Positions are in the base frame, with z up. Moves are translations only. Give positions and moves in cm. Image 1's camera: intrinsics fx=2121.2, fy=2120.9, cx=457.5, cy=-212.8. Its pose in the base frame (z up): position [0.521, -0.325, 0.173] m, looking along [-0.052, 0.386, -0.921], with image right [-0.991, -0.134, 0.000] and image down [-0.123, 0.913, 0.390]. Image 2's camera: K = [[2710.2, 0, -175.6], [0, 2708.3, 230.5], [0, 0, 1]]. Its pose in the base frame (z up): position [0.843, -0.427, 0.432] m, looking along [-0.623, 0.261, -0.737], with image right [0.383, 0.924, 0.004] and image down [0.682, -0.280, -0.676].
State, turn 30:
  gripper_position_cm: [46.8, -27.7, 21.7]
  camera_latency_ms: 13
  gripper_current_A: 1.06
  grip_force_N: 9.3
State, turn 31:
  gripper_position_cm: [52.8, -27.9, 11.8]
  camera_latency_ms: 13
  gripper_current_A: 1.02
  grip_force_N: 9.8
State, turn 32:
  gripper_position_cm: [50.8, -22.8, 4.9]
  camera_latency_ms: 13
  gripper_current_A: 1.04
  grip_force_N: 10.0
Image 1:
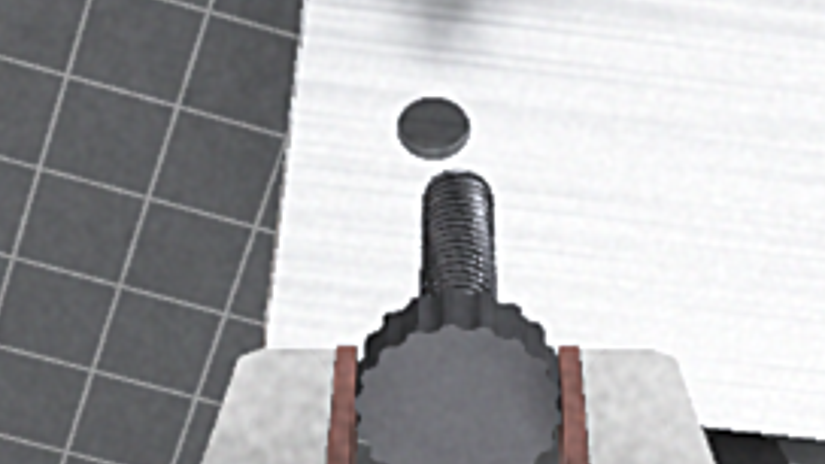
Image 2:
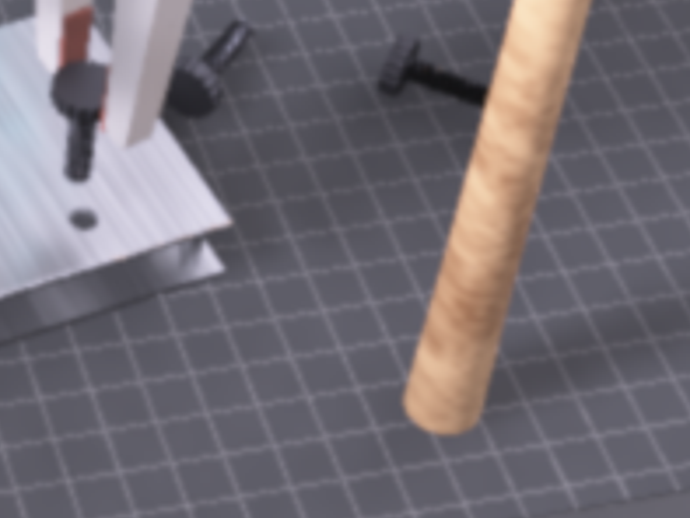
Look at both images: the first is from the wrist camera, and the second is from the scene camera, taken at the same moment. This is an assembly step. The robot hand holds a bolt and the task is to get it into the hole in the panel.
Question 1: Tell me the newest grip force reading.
10.0 N

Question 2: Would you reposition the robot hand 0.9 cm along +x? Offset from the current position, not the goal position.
[0.9, 0.0, 0.0]
